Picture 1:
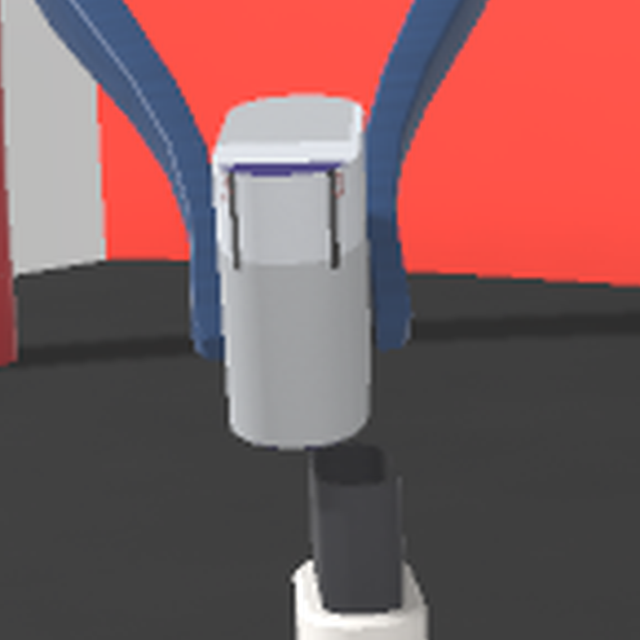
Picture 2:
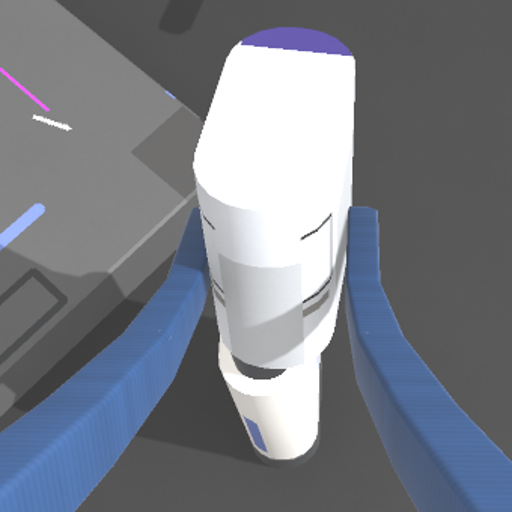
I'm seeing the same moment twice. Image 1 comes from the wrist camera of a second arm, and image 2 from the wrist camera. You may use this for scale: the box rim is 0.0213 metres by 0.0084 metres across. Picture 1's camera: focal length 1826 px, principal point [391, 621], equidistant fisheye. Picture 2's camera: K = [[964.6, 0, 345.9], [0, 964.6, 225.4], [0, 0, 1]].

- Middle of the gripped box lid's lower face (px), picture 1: [303, 391]
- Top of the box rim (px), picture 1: [352, 463]
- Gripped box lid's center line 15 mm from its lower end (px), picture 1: [296, 255]
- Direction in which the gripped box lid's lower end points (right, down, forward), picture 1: [0.02, 0.84, 0.54]
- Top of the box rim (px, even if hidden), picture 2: [256, 273]
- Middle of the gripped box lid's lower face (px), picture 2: [287, 277]
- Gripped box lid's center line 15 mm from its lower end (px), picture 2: [282, 195]
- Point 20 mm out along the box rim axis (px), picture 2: [240, 205]
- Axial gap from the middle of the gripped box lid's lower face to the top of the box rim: 7 mm
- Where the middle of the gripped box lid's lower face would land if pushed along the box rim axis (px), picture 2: [290, 297]
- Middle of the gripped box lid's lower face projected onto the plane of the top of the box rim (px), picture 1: [306, 459]
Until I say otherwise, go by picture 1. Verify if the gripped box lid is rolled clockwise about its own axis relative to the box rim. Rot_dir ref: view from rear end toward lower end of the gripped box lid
Yes
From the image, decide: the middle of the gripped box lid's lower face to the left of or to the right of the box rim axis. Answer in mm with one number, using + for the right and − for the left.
-5
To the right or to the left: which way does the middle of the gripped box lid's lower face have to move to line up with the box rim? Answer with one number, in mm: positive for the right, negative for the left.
5
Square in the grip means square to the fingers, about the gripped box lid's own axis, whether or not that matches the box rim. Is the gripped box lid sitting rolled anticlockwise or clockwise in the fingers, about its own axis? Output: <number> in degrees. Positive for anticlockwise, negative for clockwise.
-7
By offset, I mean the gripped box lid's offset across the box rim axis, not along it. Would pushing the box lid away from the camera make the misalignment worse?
Yes
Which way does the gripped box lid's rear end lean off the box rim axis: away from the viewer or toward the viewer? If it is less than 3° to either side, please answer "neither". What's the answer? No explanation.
Toward
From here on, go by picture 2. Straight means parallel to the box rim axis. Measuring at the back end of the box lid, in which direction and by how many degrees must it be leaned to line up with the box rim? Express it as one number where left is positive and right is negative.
+4°
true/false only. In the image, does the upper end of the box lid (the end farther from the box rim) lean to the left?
false
